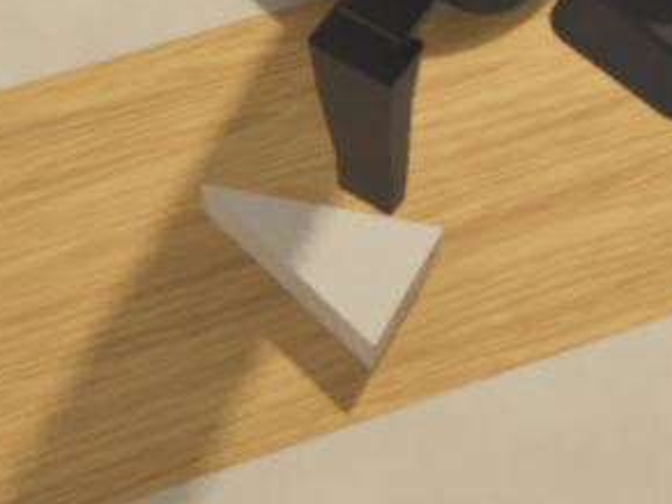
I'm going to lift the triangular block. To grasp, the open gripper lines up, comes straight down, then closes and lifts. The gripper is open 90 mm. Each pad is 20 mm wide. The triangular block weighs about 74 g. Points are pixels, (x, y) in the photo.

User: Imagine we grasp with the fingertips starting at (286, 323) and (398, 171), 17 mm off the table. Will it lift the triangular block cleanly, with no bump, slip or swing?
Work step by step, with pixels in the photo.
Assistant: Way in: clear.
The fingers overlap it by 8 mm from their tips.
Width at the pads: 47 mm
Once gripped, the pads press on it about 15° from head-on.
Weight: about 74 g
Center of mass: (337, 264), 1 mm horizontally from the middle of where it's gripped
The pads can hold that.
Answer: Yes
